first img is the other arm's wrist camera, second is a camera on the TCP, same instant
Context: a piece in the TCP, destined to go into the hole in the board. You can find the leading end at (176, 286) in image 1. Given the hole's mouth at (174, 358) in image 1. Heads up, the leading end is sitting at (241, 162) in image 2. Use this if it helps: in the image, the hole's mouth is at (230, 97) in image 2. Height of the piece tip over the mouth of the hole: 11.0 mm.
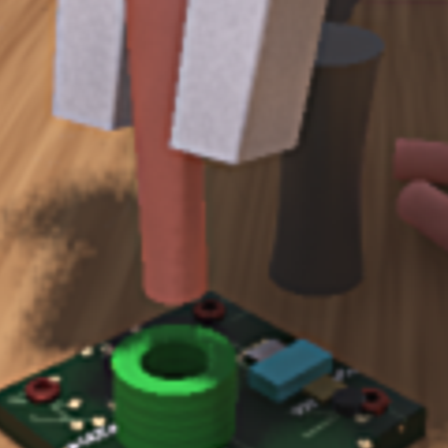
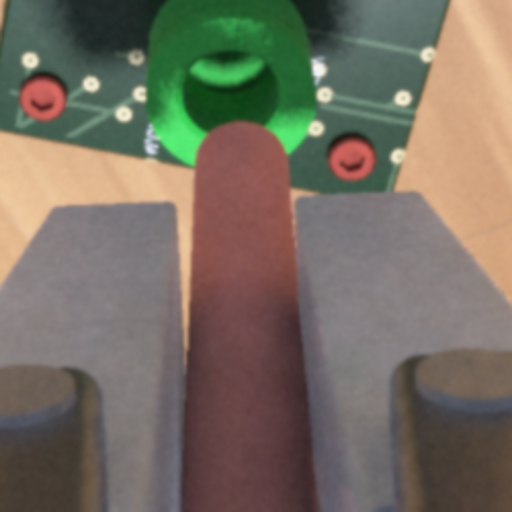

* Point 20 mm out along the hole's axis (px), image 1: (173, 219)
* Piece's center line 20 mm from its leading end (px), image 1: (167, 139)
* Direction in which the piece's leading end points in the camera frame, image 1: [0.09, 0.94, 0.33]
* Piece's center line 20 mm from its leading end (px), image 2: (244, 320)
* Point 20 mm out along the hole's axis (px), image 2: (237, 217)
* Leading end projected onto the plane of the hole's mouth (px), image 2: (237, 101)
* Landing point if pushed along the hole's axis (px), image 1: (176, 361)
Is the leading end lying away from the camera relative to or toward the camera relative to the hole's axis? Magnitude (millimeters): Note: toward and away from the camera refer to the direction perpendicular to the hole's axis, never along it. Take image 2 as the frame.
0.4 mm away
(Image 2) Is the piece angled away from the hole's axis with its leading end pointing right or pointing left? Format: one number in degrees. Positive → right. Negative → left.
1
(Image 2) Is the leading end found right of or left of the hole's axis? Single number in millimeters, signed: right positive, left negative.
0.6
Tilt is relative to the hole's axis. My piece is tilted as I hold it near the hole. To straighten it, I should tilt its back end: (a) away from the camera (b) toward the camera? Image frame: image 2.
b
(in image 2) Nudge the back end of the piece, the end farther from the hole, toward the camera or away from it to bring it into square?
Toward the camera
